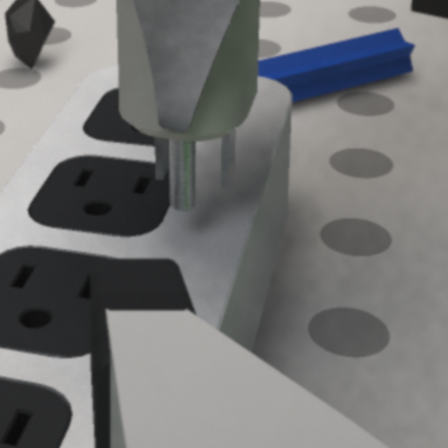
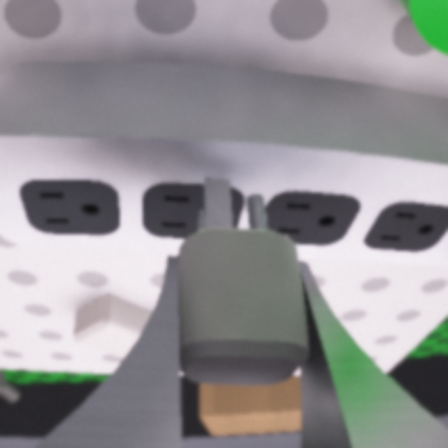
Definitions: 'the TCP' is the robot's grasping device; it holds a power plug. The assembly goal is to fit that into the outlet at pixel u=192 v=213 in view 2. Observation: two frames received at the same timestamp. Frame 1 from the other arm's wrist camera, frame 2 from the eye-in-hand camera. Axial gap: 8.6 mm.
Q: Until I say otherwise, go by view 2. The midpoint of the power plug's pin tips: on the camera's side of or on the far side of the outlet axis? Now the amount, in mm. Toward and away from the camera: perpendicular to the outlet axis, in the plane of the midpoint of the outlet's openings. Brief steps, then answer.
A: View 2: tip at (233, 196), outlet at (192, 213)
View 1: tip at (189, 190), outlet at (105, 193)
Let g be the gap along the axis, d the offset away from view 2's camera, and s the offset to the right in view 2
s ≈ 11.7 mm
In view 2 it looks -4.4 mm out along the axis: 0.79 g + 0.61 d - 0.03 s = -4.4
In view 1 it looks 15.8 mm across the axis (right is positive): -0.99 d - 0.17 s = 15.8
Solving: g = 8.7 mm, d = -18.0 mm
So: 18.0 mm to the camera's side
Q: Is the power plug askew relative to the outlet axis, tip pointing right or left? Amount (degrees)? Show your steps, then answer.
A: Tip at (233, 196)
30 mm back along its center line: (238, 298)
If it were straight, that would be at (240, 298)
The difference has a component of 1.2 px left
At about 4.35 px/mm, that's 1.2 / 4.35 = 0.3 mm
Its back end leans asin(0.3 / 30) = 1° that way, so its tip points right
So: 1° right
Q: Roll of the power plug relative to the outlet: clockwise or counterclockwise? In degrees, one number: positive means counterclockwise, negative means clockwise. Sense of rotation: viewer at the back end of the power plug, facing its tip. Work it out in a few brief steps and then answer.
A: Across its tip, its midline runs from (202, 194) to (263, 198)
Matched to the outlet, that would run from (202, 194) to (263, 198)
So it's rolled about 0°
So: 0
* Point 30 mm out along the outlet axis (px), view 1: (100, 59)
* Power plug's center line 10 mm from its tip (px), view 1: (189, 143)
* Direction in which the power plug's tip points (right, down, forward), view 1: [0.05, 0.91, 0.41]
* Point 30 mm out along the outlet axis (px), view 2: (192, 302)
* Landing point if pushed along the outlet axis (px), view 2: (231, 172)
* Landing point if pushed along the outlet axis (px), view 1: (189, 228)
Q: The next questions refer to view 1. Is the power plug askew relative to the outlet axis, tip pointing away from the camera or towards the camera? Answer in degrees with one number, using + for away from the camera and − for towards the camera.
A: 0
